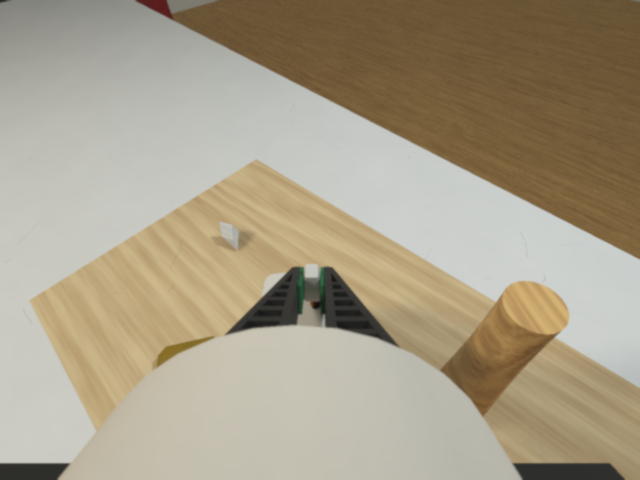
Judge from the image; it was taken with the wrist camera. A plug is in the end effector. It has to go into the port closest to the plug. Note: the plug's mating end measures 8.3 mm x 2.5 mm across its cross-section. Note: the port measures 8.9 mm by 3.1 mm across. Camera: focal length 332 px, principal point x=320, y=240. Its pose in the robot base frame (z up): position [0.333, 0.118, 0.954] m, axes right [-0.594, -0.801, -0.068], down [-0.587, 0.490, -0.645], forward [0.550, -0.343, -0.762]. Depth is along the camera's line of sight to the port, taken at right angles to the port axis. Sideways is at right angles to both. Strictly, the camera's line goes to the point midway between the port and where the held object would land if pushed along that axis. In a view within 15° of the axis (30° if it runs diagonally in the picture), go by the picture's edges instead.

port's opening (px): x=316, y=300
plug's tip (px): x=312, y=299
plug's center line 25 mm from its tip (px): x=311, y=272
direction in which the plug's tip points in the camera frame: [0.00, 0.65, 0.76]
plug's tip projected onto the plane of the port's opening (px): x=313, y=301
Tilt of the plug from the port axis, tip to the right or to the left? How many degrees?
left, 12°
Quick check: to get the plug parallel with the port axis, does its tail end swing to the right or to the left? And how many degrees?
left, 12°
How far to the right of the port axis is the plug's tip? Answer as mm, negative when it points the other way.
-1.5
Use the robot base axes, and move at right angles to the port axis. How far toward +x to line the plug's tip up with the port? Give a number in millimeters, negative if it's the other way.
-0.9
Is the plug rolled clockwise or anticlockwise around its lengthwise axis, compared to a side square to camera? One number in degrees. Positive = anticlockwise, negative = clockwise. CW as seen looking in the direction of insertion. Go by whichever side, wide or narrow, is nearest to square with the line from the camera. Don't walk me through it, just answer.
-2
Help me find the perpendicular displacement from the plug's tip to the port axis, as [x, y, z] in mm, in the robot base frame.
[-0.9, -1.3, 0.3]
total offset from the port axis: 1.6 mm
